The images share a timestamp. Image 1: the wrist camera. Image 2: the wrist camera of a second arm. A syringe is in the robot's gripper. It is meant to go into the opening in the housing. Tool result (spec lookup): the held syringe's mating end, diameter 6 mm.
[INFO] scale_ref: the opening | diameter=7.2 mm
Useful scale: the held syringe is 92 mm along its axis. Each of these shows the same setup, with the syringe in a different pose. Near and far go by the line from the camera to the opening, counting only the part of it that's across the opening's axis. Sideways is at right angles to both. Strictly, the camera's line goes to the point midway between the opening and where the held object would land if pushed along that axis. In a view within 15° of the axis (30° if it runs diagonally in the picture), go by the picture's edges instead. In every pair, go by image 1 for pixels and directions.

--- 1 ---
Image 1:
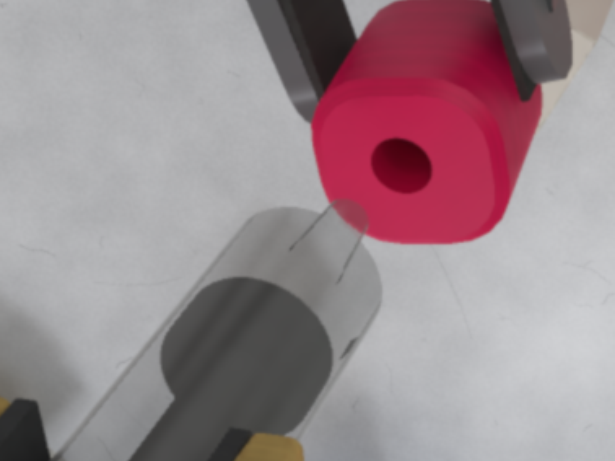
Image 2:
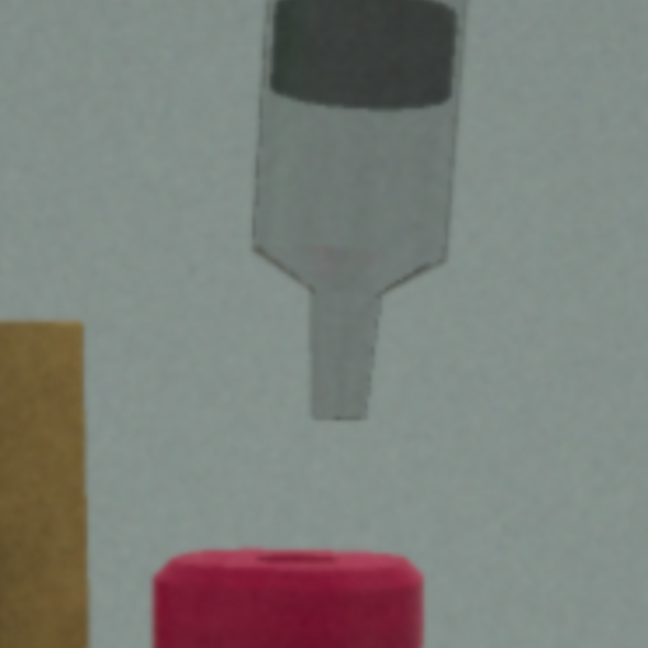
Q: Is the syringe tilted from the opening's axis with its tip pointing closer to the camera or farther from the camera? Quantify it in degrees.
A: 0°
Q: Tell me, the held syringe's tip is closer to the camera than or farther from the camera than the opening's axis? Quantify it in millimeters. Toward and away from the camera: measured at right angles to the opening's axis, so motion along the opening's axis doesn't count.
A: farther, 1.8 mm
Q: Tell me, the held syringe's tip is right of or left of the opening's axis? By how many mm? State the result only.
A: left, 2.7 mm

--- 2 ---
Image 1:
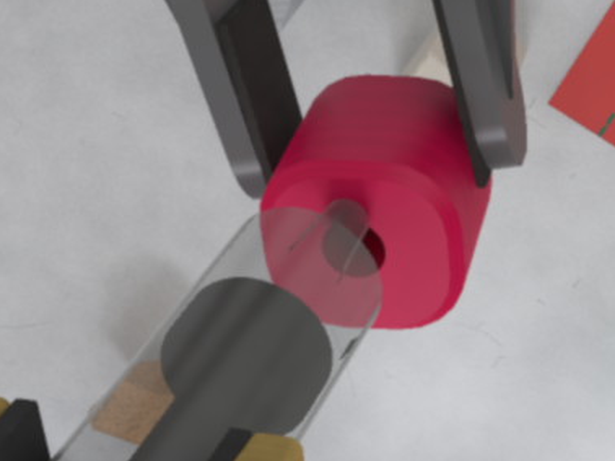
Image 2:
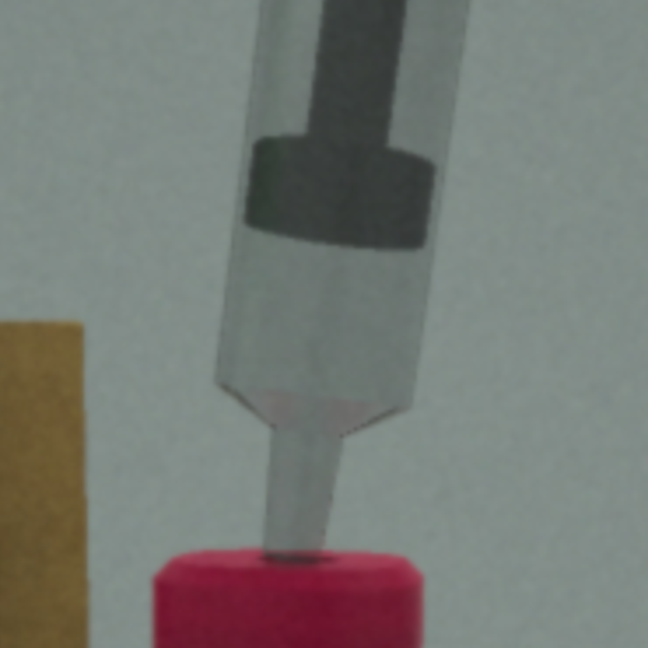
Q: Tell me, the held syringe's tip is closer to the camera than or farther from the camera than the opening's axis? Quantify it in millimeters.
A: closer, 3.7 mm
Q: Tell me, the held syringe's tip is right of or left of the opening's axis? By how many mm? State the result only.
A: left, 1.9 mm

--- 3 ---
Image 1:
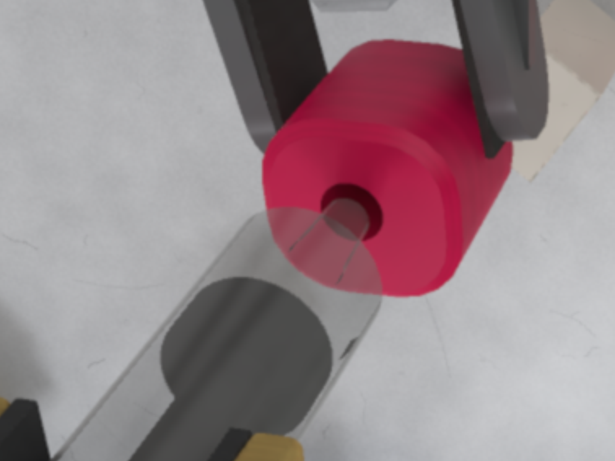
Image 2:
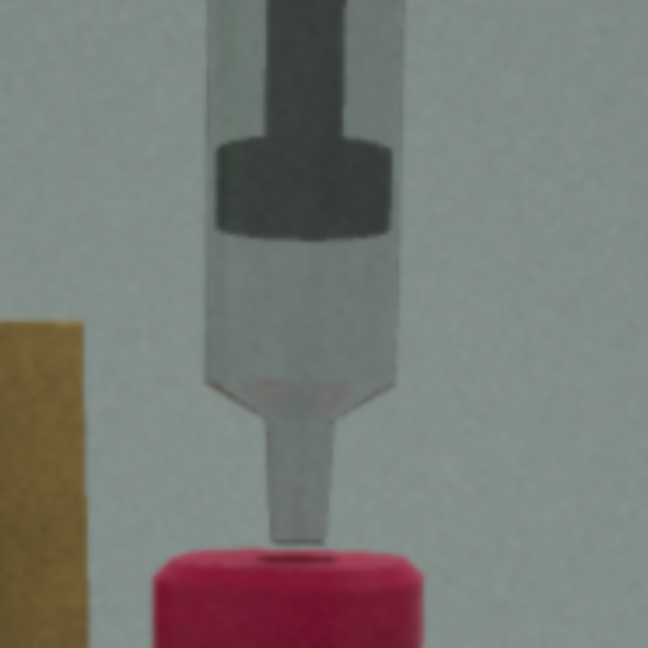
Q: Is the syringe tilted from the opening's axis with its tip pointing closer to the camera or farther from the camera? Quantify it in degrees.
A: 0°
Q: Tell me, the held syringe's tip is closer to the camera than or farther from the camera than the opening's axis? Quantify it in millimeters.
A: 0.0 mm
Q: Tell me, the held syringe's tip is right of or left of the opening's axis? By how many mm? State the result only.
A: 0.0 mm
